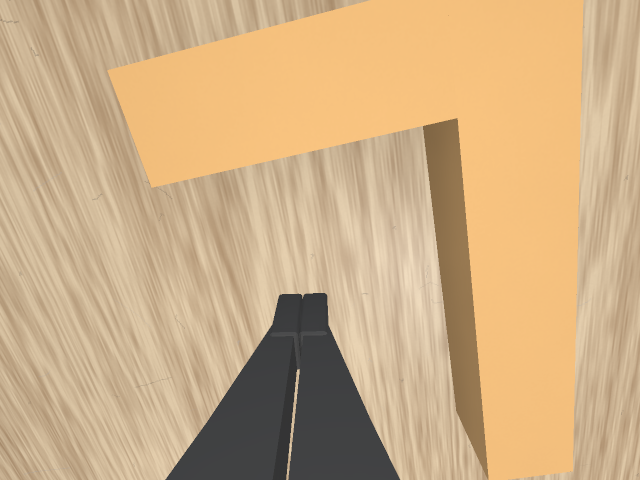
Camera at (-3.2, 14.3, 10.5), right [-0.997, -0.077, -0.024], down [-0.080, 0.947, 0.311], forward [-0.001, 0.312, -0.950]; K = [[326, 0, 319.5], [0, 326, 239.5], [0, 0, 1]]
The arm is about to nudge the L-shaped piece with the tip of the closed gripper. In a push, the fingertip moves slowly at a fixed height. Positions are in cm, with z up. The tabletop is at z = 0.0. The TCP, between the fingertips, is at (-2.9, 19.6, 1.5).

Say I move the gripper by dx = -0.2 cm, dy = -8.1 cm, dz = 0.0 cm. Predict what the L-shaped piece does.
It slides, and turns clockwise by about 20° (seen from above).

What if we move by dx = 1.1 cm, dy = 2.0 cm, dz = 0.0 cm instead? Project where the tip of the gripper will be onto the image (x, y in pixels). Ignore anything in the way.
(267, 359)

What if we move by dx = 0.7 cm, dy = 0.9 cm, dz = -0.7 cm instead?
(284, 322)

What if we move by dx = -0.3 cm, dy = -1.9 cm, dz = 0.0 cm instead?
(318, 255)
